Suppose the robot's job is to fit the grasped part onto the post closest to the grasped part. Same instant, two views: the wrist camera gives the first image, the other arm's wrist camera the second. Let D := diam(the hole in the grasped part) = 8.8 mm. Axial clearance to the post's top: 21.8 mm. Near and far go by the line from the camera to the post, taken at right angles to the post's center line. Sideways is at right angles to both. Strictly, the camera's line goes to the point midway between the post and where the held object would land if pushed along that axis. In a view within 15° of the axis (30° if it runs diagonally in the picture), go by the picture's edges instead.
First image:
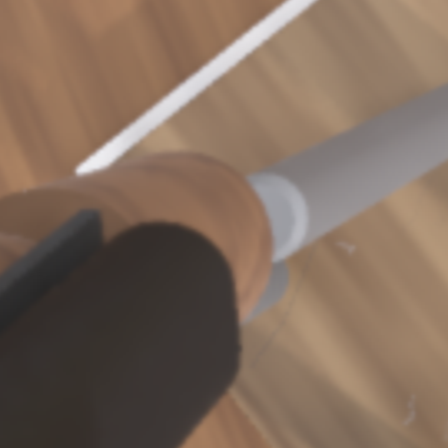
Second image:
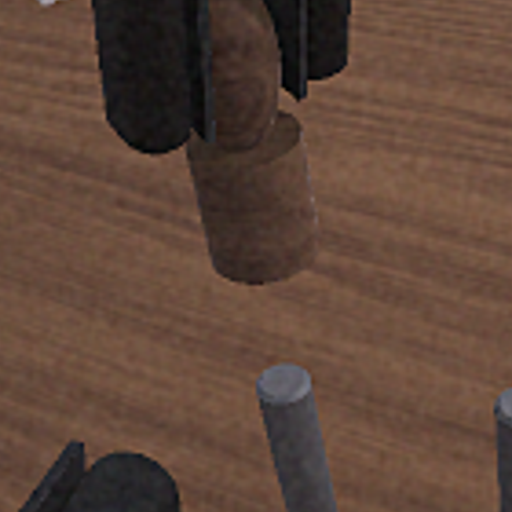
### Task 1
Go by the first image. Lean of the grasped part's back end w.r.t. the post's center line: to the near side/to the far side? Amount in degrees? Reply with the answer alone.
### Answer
3 degrees to the near side

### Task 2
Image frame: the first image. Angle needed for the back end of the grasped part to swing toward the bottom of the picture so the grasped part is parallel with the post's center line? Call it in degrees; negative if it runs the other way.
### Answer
2

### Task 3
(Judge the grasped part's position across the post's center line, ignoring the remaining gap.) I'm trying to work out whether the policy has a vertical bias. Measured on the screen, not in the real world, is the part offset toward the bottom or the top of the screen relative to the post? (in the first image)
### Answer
Top

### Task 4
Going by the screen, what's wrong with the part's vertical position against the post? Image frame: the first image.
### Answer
It's high

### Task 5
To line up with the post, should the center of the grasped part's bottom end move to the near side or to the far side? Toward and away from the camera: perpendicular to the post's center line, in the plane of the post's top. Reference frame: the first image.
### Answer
Far side
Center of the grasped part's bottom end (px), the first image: [176, 249]
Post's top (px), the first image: [259, 220]
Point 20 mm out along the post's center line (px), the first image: [147, 280]
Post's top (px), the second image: [282, 379]
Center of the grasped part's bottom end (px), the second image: [266, 251]
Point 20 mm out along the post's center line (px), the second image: [261, 281]
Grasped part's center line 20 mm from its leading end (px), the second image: [242, 131]
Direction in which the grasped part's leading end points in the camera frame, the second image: [0.08, 0.84, 0.53]
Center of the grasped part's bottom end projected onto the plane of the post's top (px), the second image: [288, 359]
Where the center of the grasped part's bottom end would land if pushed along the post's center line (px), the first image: [294, 189]

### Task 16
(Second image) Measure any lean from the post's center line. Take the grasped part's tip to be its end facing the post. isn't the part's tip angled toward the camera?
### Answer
yes

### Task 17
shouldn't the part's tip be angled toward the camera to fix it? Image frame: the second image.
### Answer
no
